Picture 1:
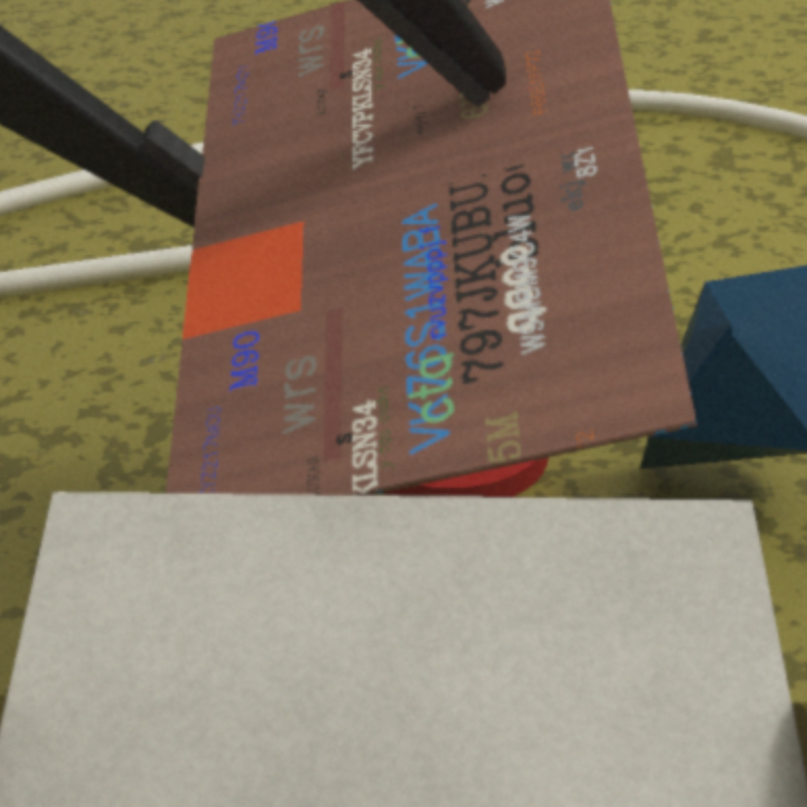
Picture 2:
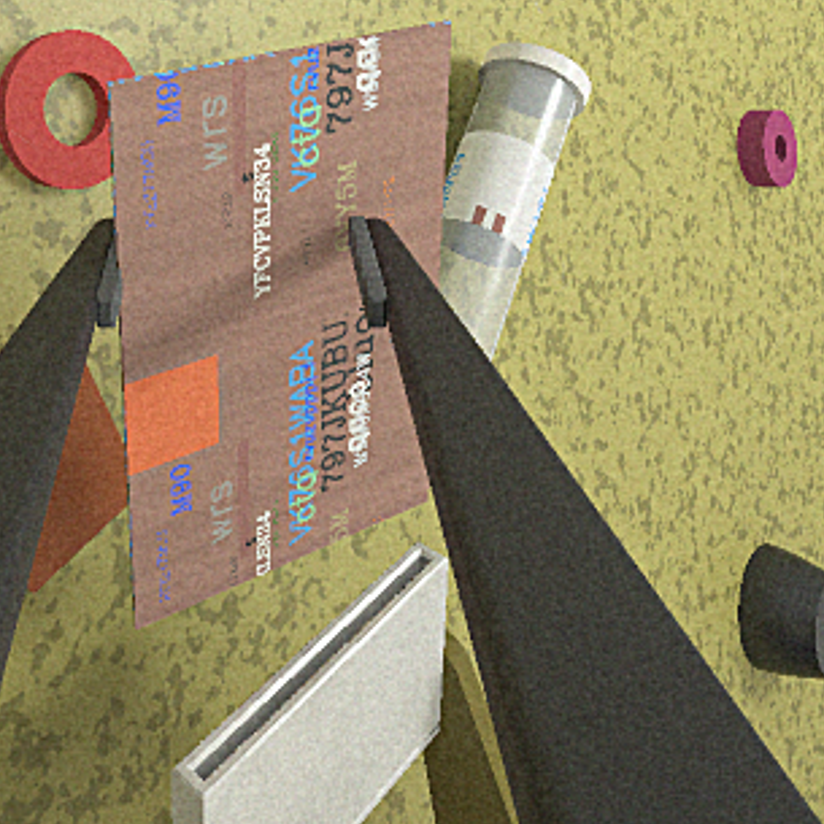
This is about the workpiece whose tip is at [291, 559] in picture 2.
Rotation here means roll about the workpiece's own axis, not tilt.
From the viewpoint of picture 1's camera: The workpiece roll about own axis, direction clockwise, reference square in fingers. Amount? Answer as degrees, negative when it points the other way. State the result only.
28

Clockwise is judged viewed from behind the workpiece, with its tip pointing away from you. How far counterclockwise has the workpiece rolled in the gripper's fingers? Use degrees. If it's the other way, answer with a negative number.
28

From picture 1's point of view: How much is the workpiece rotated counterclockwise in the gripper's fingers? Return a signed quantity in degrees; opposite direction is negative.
-28

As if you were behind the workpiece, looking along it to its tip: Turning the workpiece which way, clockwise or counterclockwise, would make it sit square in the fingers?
Clockwise
